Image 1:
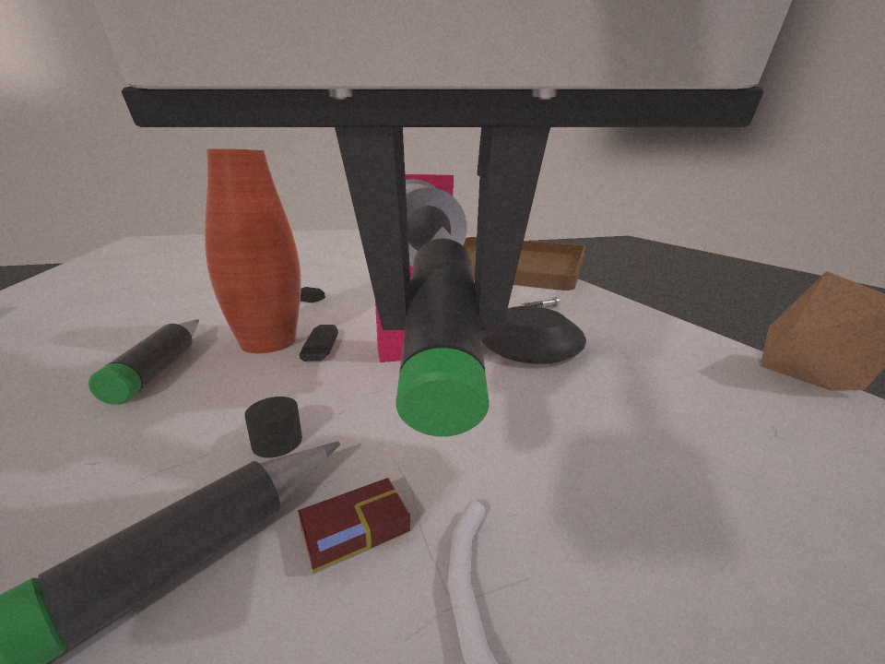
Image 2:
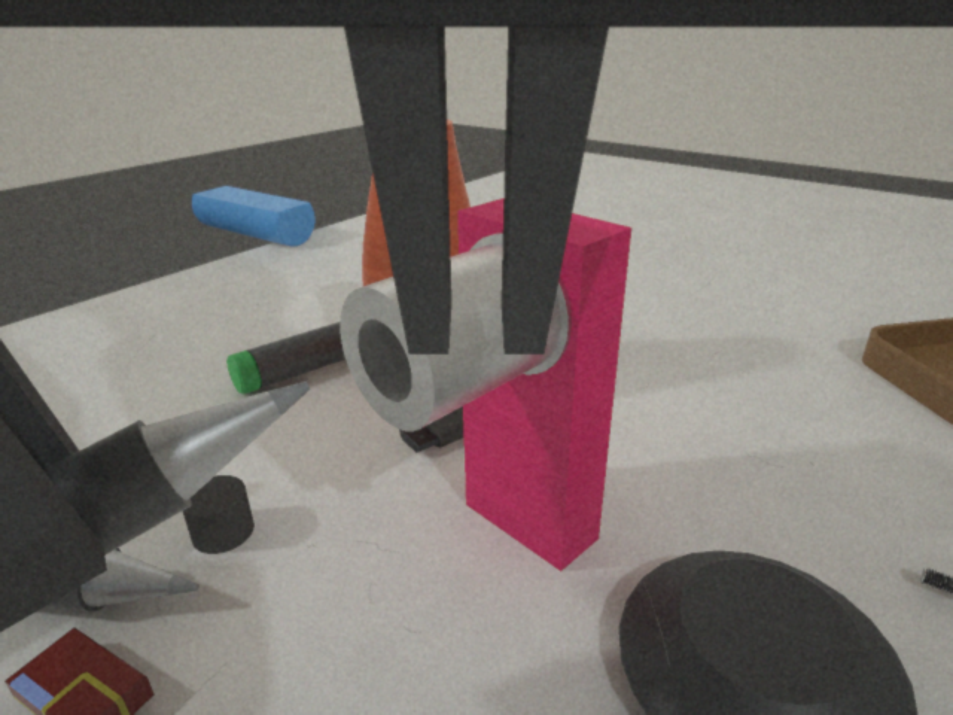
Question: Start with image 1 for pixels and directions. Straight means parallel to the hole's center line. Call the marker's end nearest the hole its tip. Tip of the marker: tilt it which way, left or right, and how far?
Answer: 12° to the left

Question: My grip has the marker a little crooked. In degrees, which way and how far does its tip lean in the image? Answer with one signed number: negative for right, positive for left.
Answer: -12°

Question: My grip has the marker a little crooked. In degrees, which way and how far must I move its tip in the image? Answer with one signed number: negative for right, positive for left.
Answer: 12°

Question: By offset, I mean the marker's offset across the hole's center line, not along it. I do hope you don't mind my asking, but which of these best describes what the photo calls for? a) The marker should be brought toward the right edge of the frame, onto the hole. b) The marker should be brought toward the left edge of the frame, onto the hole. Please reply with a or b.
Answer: b

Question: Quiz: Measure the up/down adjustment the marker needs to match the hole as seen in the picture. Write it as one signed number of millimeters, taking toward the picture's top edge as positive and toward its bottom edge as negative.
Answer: -3 mm

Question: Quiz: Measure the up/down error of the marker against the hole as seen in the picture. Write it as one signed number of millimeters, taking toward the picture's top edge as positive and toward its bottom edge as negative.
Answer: +3 mm

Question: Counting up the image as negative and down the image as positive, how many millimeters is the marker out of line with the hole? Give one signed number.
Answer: -3 mm

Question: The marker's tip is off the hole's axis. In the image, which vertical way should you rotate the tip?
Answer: Down
